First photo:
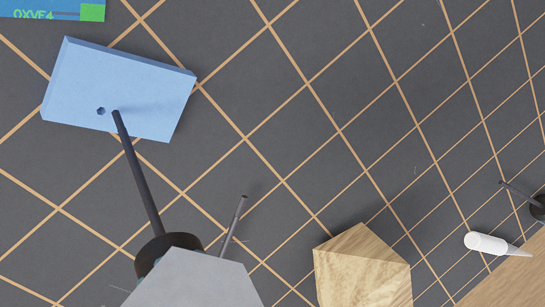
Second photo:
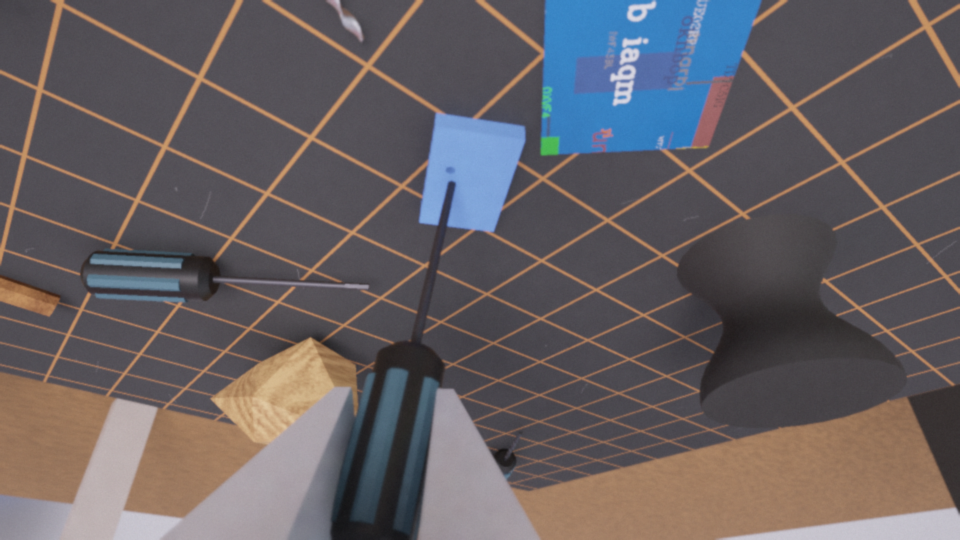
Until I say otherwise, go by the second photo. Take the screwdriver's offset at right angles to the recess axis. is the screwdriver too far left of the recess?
no

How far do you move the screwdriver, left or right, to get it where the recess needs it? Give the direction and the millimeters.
1 mm left

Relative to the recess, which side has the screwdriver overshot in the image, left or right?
Right

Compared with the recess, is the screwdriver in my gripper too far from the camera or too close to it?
It's too far from the camera.

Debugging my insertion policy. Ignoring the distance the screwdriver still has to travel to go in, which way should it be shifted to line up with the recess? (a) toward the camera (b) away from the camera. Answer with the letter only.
a

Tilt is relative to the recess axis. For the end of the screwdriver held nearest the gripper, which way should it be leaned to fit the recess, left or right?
right

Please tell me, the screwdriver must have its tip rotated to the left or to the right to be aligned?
To the left.

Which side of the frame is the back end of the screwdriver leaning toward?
Left
